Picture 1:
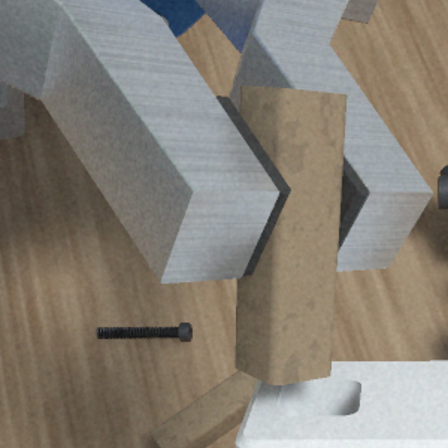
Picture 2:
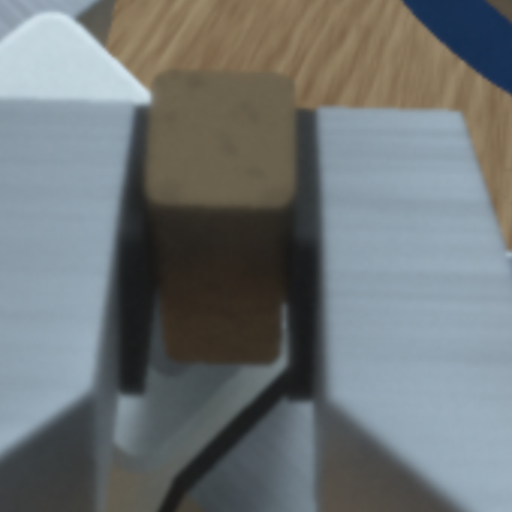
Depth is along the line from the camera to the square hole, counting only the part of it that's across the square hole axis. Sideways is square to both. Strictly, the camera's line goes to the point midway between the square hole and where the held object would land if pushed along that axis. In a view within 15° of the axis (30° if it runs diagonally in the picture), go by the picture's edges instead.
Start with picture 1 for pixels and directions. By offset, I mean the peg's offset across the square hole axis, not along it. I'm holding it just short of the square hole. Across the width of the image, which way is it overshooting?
To the left.

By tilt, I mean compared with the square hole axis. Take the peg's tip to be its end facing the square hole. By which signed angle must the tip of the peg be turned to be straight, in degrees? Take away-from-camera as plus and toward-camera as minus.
+7°

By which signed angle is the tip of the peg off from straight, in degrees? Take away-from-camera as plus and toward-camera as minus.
-7°

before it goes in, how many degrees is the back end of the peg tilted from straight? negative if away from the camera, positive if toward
-7°

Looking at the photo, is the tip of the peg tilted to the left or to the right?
To the left.
